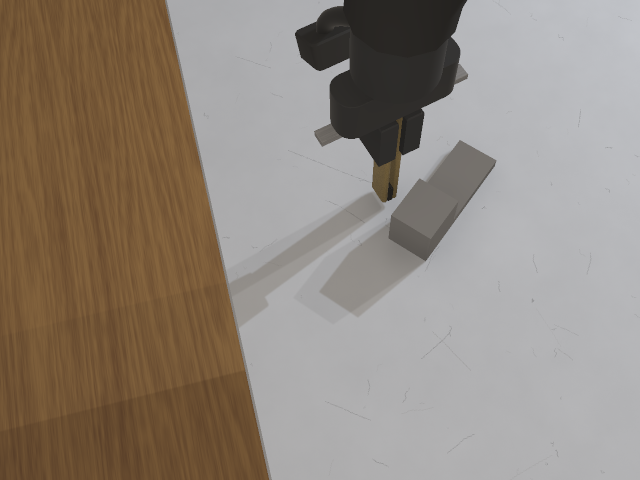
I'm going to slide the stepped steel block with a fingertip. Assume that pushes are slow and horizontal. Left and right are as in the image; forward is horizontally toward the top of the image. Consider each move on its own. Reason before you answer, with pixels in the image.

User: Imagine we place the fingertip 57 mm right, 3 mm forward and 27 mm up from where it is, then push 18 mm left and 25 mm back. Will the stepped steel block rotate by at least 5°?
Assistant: Center of mass: (432, 208)
Path: (454, 171) to (434, 198)
The line of the push goes through the center of mass.
That leaves almost no lever to turn it.
Answer: No.

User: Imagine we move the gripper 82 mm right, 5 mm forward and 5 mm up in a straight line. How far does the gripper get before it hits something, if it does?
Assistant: Path of the gripper's tip: (384, 191) to (479, 181)
Height above the table: 7 mm to 12 mm
After 21 mm, a finger hits the stepped steel block at (419, 193).
Answer: About 21 mm

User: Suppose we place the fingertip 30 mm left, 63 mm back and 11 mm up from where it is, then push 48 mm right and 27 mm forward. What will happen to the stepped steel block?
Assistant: Center of mass: (432, 208)
Path: (351, 251) to (408, 221)
Looking along the push, its line passes 1 mm right of the center of mass.
That leaves almost no lever to turn it.
Answer: It slides along with almost no turn.

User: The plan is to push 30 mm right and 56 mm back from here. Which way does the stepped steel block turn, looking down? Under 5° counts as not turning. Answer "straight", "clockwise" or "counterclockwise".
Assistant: Center of mass: (432, 208)
Path: (384, 191) to (423, 249)
Looking along the push, its line passes 24 mm right of the center of mass.
Pushing on the right turns it counterclockwise.
Answer: counterclockwise

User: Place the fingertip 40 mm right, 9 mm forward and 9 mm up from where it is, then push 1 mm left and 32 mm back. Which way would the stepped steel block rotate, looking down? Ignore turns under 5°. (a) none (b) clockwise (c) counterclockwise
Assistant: Center of mass: (432, 208)
Path: (430, 176) to (431, 209)
The line of the push goes through the center of mass.
That leaves almost no lever to turn it.
Answer: a

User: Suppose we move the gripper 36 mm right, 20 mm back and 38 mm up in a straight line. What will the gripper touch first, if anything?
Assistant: Path of the gripper's tip: (384, 191) to (431, 188)
Height above the table: 7 mm to 45 mm
After 21 mm, a finger hits the stepped steel block at (412, 196).
Answer: The stepped steel block
